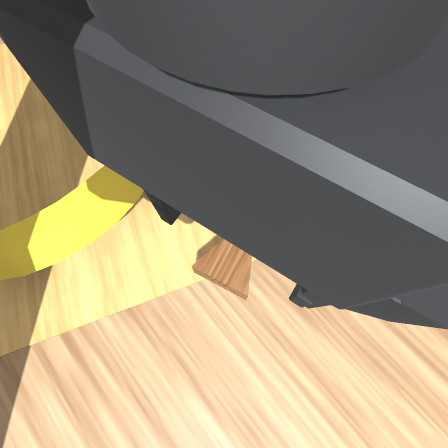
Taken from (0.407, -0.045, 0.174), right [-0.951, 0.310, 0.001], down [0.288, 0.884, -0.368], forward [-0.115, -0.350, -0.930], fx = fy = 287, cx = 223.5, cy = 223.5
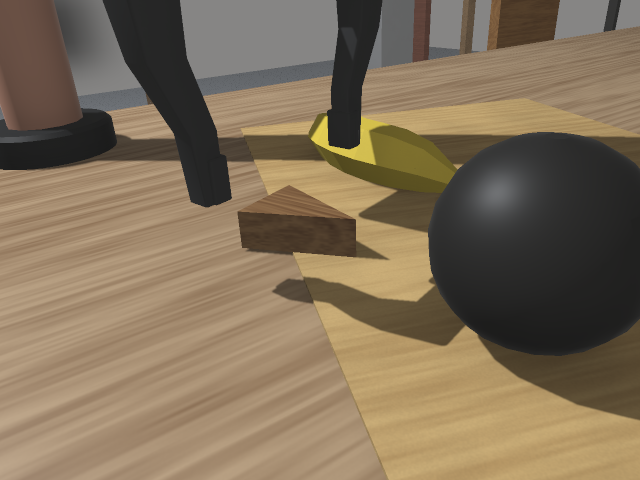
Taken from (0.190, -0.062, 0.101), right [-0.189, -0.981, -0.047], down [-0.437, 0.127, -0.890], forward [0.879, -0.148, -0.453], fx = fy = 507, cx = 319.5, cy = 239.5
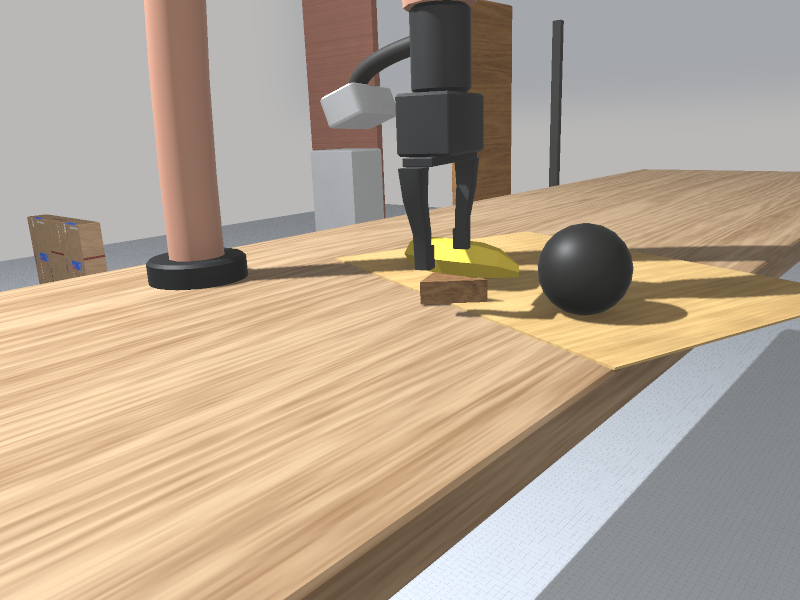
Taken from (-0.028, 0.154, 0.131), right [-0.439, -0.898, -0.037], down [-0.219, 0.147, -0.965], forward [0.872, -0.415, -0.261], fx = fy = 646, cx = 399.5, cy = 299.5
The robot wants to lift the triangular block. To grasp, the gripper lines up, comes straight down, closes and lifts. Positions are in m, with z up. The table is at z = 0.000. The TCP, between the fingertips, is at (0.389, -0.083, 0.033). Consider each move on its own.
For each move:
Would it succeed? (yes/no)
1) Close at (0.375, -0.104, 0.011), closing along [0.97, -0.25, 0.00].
yes
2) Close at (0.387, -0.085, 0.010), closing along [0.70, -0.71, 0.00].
yes
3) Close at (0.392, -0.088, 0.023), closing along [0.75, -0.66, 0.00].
no
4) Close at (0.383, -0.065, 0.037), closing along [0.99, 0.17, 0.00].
no
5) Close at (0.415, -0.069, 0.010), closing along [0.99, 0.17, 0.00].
no
